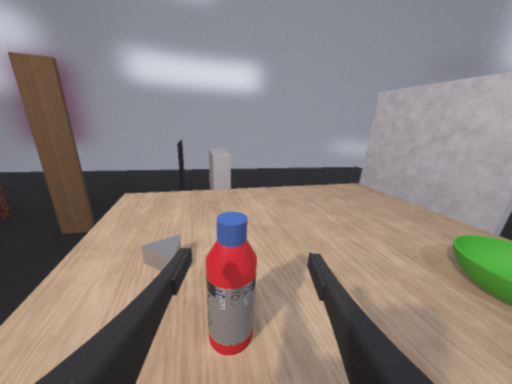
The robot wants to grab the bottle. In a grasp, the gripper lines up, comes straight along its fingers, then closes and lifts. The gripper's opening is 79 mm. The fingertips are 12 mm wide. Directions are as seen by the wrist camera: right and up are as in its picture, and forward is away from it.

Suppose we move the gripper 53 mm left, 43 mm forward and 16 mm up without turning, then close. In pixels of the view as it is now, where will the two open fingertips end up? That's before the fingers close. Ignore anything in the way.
(148, 221) and (236, 225)

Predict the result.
A finger hits the bottle on the way in.

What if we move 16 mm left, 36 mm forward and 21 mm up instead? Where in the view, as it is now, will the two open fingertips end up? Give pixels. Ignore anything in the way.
(186, 216) and (278, 220)

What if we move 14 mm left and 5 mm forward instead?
(175, 252) and (286, 257)
